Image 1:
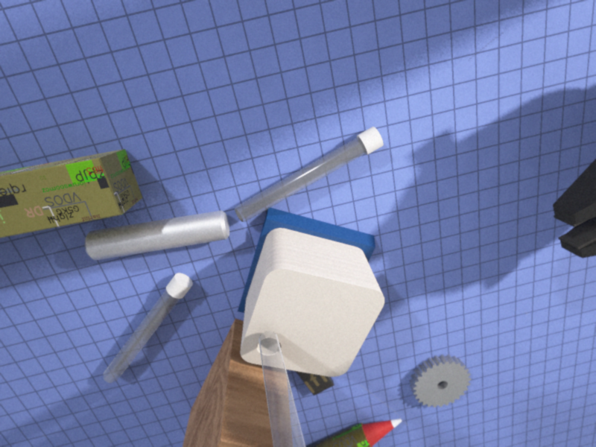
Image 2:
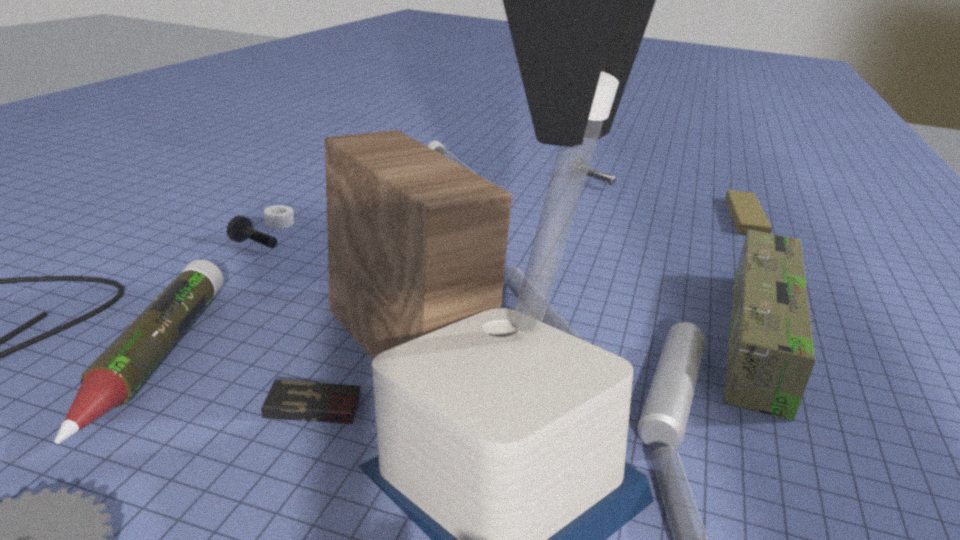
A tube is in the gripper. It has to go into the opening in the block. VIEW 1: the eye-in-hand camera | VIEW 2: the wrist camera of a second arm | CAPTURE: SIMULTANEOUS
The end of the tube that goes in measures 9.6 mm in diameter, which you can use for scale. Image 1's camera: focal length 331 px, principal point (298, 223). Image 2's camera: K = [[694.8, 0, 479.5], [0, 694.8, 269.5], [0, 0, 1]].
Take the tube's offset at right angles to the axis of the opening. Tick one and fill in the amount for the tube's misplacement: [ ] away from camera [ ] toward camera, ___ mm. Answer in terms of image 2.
Toward camera, 4.3 mm
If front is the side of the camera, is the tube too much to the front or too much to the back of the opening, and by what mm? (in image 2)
Too much to the front, 4.3 mm.
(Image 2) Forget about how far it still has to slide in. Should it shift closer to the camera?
No
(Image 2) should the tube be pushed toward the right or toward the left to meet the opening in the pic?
toward the left
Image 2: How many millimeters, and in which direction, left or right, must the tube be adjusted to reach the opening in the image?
8.6 mm, left
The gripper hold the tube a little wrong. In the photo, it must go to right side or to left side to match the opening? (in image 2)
Left side
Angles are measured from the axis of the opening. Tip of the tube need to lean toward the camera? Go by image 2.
Yes
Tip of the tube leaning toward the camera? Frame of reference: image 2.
No
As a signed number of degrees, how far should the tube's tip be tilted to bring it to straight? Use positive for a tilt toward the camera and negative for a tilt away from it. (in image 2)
+14°
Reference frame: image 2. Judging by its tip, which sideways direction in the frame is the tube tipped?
Left
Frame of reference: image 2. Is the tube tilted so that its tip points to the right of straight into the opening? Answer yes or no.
no
